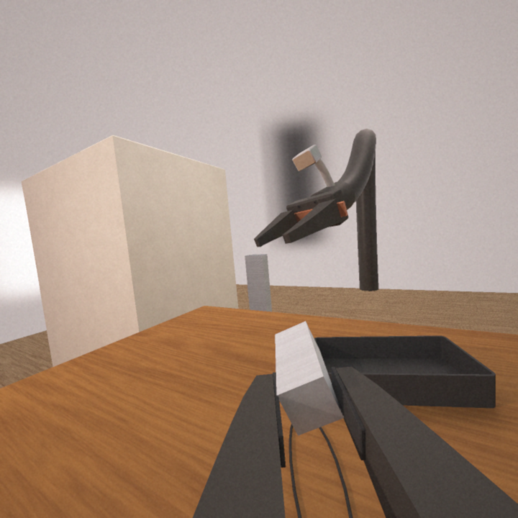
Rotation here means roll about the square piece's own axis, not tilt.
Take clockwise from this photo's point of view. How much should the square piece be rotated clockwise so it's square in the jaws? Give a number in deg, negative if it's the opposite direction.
21
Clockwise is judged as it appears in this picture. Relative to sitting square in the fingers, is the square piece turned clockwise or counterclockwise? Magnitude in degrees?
21° counterclockwise
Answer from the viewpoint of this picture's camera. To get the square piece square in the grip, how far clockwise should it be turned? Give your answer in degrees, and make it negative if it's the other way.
21
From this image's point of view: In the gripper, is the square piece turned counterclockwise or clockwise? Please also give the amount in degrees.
21° counterclockwise
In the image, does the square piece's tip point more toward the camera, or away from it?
away
